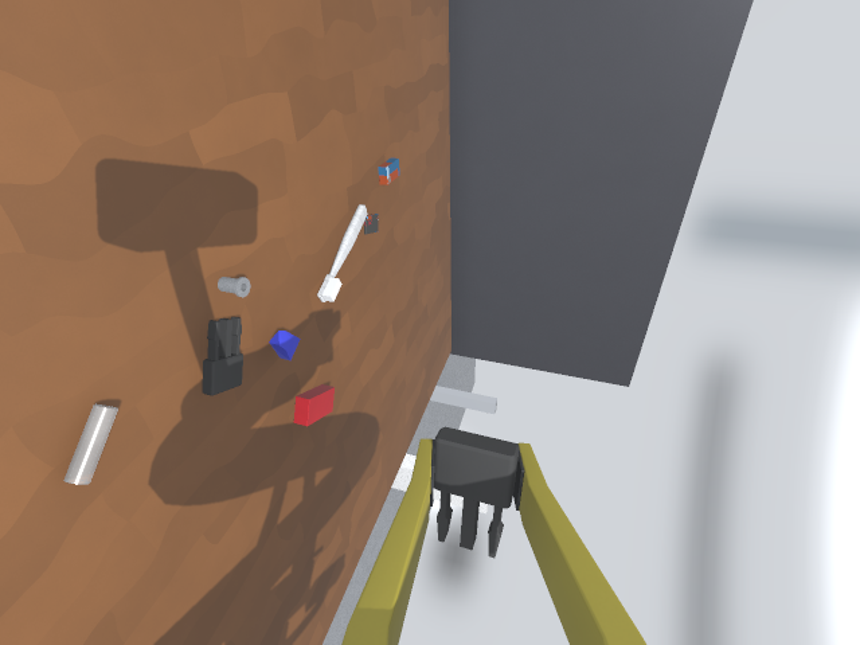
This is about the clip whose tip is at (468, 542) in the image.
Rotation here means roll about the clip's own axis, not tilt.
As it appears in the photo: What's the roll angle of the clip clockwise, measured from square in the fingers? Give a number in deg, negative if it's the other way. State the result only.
18

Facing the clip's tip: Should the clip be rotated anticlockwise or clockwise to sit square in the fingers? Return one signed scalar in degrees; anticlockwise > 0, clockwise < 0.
-18
